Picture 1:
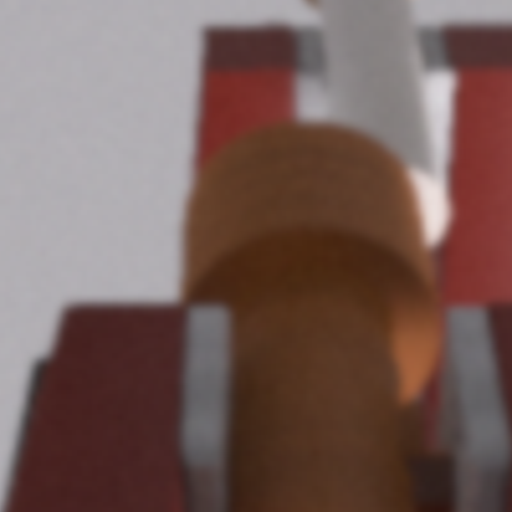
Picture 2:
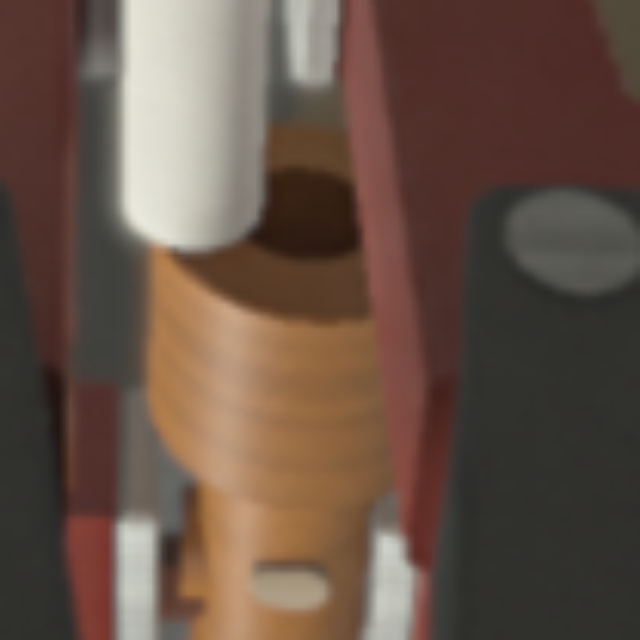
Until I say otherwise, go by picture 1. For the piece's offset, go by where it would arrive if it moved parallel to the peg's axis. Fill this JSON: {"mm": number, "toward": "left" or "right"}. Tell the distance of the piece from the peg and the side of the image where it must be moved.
{"mm": 6, "toward": "right"}
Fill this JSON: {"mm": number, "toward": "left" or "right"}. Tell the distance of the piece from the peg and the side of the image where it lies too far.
{"mm": 6, "toward": "left"}
